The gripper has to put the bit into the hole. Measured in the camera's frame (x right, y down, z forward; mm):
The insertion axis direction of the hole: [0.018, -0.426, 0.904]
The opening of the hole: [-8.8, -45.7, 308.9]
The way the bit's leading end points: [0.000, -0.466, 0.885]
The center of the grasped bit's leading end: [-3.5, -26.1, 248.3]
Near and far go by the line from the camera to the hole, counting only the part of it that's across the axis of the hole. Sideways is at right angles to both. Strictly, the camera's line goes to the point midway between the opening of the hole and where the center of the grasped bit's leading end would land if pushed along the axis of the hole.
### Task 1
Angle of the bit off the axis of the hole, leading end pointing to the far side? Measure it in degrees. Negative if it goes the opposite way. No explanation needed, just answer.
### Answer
-2
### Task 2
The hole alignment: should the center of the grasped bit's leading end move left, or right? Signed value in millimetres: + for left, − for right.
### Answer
5.4
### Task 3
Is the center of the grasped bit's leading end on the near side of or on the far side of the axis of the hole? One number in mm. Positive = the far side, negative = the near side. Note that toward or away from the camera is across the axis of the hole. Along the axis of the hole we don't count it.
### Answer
-8.8
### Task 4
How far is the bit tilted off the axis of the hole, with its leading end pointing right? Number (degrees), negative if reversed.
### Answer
-1
